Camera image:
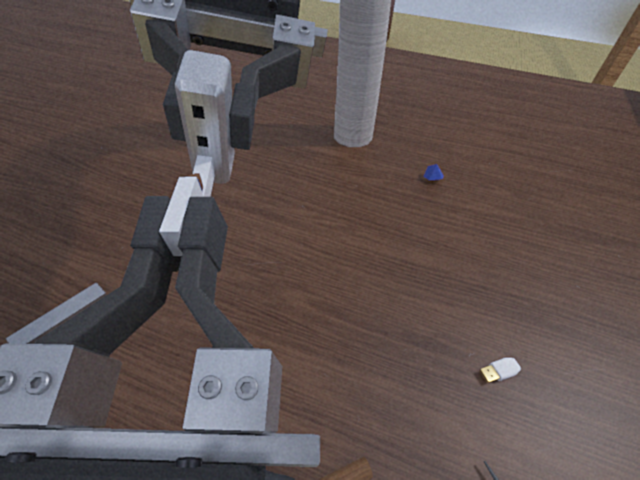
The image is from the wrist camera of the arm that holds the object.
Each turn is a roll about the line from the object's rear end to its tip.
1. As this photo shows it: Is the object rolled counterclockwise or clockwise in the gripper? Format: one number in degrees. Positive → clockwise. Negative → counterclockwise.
0
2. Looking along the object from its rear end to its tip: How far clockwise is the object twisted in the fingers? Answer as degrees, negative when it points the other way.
0
